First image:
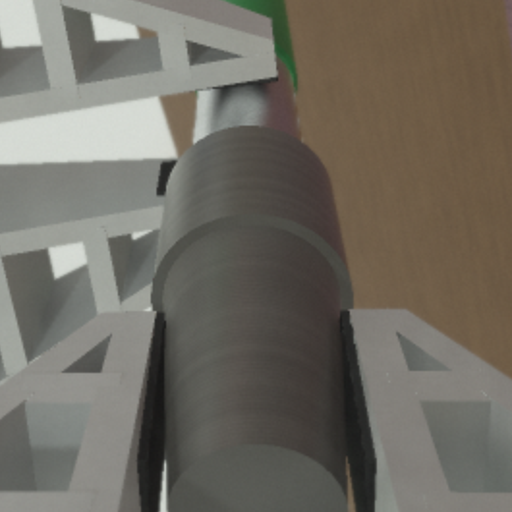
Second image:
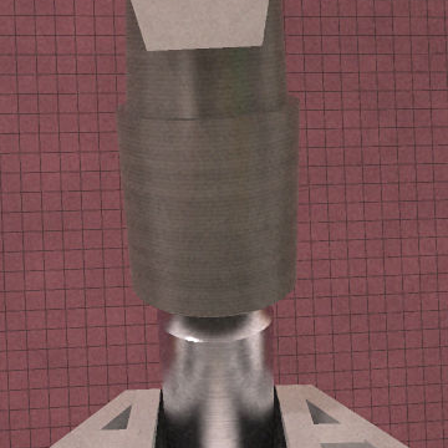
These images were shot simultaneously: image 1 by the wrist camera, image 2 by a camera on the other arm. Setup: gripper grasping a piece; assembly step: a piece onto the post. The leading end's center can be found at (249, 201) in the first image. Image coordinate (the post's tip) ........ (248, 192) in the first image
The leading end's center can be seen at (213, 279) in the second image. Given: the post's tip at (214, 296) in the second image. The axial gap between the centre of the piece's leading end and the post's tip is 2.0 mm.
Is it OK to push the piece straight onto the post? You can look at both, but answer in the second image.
Yes. It's lined up and straight, so push it straight on.
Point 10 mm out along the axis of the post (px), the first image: (250, 240)
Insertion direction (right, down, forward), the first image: [0.05, -0.38, 0.92]
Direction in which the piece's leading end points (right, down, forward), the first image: [0.05, -0.38, 0.92]
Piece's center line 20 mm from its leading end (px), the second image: (206, 87)
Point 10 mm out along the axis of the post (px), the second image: (210, 208)
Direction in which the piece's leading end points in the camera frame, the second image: [0.05, 0.92, 0.38]
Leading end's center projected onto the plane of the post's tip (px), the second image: (214, 296)
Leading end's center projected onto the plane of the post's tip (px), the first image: (248, 192)
